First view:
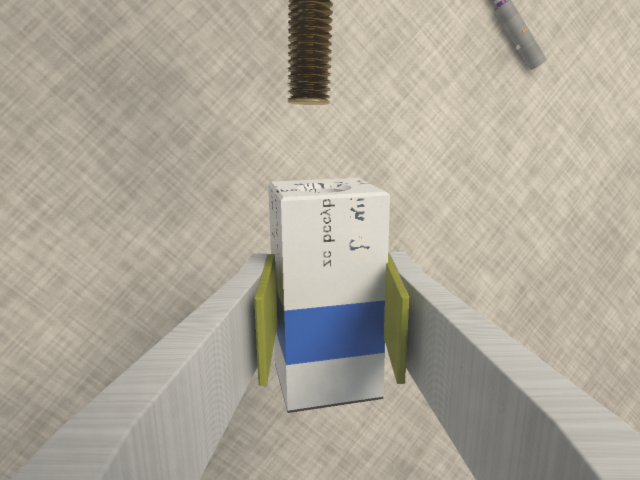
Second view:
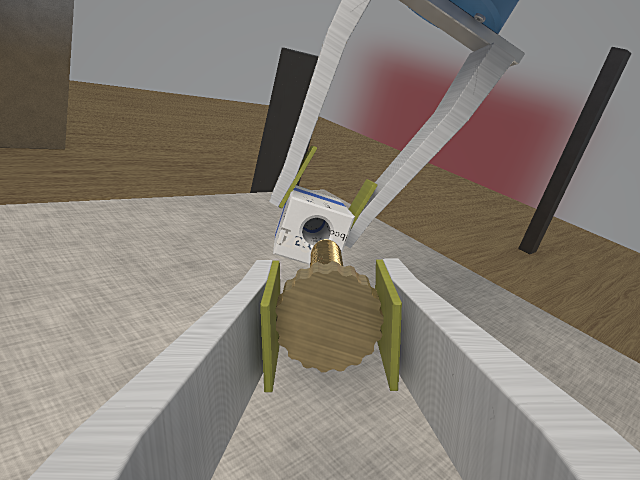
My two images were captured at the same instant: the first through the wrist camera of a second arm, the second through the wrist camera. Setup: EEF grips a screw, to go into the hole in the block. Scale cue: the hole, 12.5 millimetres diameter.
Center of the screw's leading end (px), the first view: [308, 103]
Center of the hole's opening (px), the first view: [324, 187]
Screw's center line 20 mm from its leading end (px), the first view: [310, 24]
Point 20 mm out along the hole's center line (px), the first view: [323, 113]
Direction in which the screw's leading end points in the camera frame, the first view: [-0.02, 0.98, 0.20]
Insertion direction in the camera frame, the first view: [0.01, 0.96, 0.27]
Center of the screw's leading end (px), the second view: [325, 253]
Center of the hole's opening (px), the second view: [316, 232]
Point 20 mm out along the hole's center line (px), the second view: [319, 242]
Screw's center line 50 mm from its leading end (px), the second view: [328, 302]
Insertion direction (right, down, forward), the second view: [-0.07, -0.20, 0.98]
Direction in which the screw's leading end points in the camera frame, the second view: [0.00, -0.25, 0.97]
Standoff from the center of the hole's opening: 22.5 mm
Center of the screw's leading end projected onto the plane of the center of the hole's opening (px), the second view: [321, 241]
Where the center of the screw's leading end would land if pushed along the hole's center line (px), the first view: [309, 186]
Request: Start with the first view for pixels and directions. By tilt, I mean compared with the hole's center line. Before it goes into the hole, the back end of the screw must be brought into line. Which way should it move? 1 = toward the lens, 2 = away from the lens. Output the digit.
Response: 1
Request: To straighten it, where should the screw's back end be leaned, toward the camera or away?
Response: It should be leaned toward the camera.
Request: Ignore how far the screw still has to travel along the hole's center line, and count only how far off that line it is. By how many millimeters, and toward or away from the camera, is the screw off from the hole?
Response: 2.3 mm away from the camera.
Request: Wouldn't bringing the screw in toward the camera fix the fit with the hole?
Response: Yes
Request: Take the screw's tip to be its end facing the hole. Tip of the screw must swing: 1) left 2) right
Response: 2
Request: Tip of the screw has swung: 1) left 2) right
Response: 1
